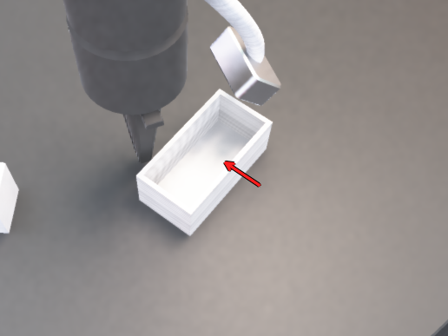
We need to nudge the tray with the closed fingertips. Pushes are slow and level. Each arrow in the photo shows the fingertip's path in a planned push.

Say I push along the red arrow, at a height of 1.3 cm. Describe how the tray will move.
It slides, and turns counterclockwise by about 20° (seen from above).
